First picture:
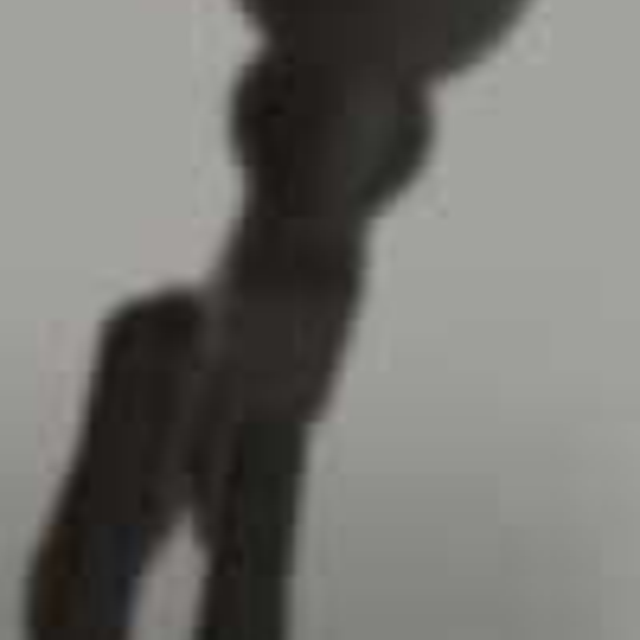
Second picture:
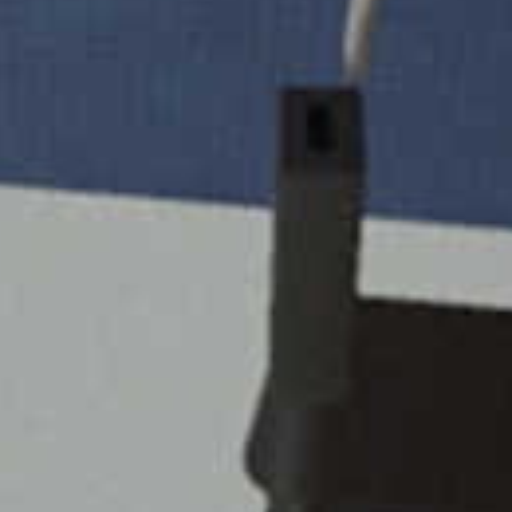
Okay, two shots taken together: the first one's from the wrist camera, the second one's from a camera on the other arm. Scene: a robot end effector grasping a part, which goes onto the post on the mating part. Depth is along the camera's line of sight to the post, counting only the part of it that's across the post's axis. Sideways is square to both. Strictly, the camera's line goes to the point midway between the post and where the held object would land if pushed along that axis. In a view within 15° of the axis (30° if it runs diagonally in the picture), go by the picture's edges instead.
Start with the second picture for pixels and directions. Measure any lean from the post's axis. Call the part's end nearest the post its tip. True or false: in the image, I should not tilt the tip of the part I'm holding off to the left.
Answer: True
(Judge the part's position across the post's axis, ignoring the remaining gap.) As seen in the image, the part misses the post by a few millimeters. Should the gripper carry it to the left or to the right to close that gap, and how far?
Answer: To the right, 1.7 mm
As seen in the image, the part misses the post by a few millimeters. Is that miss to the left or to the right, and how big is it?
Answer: To the left, 1.7 mm
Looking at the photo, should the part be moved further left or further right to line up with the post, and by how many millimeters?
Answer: Further right, 1.7 mm
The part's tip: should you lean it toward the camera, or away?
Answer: away
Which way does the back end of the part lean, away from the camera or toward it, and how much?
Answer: Away from the camera, 4 degrees.
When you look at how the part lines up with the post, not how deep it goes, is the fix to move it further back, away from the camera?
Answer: Yes
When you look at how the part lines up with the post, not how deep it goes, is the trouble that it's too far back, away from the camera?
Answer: No
